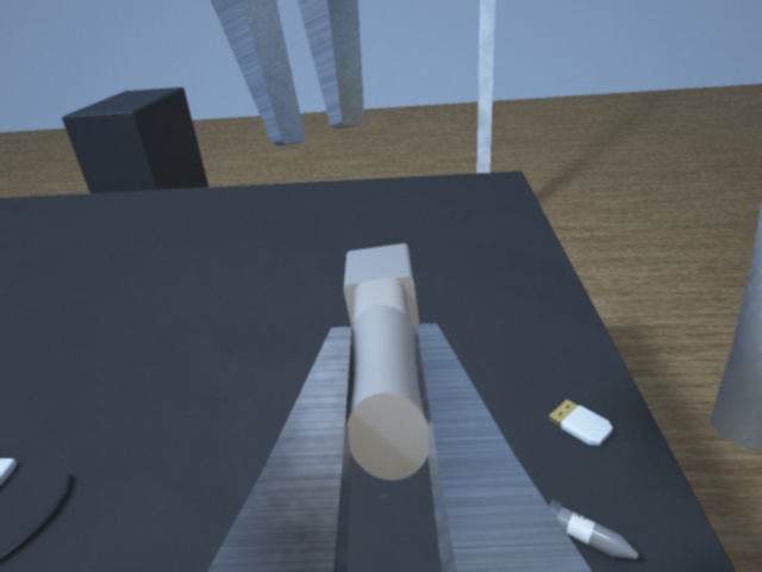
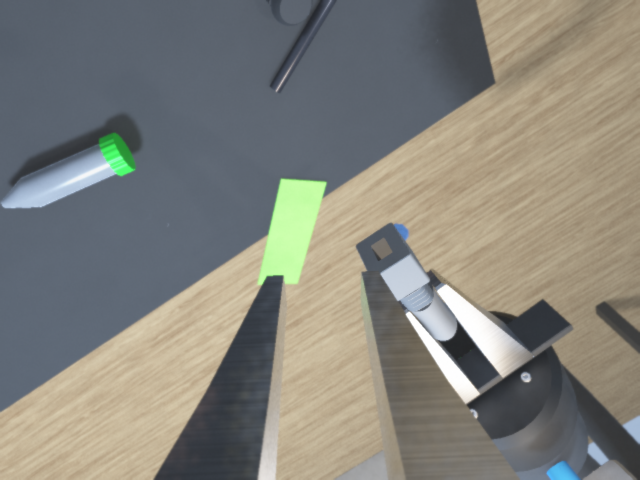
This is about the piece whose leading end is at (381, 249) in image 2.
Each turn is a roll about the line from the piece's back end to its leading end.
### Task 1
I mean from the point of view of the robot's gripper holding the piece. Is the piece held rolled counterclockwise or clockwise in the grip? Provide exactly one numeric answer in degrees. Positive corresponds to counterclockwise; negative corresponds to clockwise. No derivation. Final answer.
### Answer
+6.1

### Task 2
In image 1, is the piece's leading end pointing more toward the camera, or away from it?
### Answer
away
